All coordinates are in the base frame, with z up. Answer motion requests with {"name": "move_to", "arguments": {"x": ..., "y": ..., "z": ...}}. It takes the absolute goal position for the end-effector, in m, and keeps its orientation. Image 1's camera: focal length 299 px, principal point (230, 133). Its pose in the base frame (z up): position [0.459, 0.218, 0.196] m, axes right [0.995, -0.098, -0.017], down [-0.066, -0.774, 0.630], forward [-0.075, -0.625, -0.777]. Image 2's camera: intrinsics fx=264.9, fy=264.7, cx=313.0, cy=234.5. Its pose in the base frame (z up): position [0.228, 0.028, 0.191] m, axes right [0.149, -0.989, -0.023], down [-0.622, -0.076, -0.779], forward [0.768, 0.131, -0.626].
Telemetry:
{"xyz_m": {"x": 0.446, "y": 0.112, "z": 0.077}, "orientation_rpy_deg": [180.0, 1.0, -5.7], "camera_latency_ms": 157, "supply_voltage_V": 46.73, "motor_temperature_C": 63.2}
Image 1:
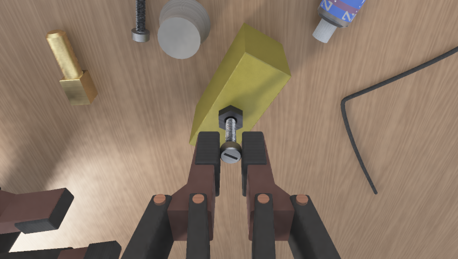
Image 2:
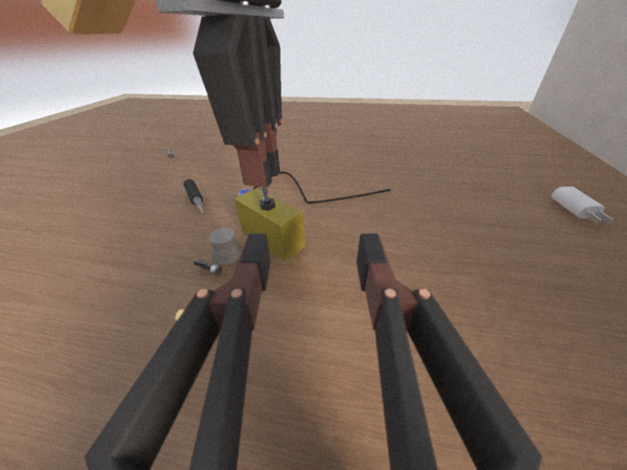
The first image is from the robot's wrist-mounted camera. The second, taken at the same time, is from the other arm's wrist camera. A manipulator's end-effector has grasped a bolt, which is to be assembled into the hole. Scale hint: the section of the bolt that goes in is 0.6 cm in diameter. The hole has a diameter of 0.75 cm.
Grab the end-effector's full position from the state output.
{"x": 0.446, "y": 0.112, "z": 0.077}
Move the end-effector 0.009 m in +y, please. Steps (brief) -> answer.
Now at {"x": 0.446, "y": 0.112, "z": 0.077}
Move by {"x": 0.000, "y": 0.009, "z": 0.000}
x: 0.446 + 0.000 = 0.446
y: 0.112 + 0.009 = 0.121
z: 0.077 + 0.000 = 0.077
=> {"name": "move_to", "arguments": {"x": 0.446, "y": 0.121, "z": 0.077}}
